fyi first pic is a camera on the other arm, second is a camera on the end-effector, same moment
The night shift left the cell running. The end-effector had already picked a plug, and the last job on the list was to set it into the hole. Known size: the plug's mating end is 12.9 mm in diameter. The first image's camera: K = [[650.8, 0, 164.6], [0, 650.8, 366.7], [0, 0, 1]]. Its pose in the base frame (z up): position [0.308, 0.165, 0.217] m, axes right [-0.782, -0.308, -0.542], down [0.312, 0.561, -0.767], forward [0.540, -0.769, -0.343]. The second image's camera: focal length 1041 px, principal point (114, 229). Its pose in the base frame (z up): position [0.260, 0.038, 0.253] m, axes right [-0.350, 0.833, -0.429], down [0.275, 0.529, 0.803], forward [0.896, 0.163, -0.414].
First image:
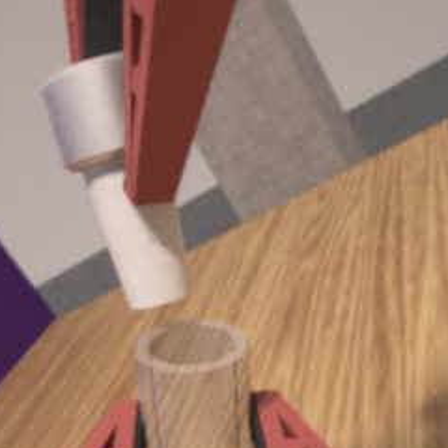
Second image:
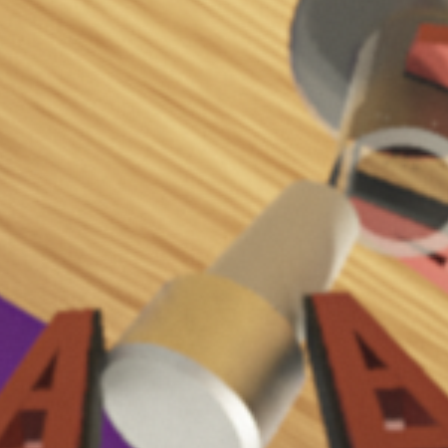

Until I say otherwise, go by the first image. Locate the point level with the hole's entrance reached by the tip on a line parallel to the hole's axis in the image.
(163, 322)

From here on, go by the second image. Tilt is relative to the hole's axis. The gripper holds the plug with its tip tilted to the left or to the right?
The tip is tilted to the right.

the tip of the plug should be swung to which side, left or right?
left

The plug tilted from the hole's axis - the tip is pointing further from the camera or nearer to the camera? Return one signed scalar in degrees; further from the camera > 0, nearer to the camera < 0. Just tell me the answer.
-7.7

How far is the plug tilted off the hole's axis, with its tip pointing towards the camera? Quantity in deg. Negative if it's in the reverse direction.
7.7

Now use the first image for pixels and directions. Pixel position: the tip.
(161, 298)

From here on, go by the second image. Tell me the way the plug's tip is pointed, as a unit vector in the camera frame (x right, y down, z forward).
[0.53, -0.57, 0.63]

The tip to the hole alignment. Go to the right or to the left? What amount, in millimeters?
Right, 9.3 mm

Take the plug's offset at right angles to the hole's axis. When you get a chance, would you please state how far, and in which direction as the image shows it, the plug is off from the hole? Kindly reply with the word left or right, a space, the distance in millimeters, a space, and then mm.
left 9.3 mm

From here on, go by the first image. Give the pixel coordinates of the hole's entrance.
(191, 344)

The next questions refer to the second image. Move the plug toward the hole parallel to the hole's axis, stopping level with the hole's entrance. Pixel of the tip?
(321, 198)

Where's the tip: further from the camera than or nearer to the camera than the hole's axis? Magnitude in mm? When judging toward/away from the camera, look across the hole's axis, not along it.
Further, 2.5 mm

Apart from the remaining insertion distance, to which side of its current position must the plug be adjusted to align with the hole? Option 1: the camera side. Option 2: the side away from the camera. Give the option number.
1

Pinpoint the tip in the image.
(317, 216)

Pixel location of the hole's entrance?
(402, 194)

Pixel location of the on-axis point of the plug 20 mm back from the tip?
(242, 320)

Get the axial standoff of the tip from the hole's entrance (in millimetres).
4.3 mm

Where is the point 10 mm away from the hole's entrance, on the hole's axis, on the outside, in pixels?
(396, 239)

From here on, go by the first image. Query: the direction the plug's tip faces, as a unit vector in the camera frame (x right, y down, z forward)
[0.26, 0.93, 0.26]

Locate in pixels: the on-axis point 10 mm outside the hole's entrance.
(187, 283)
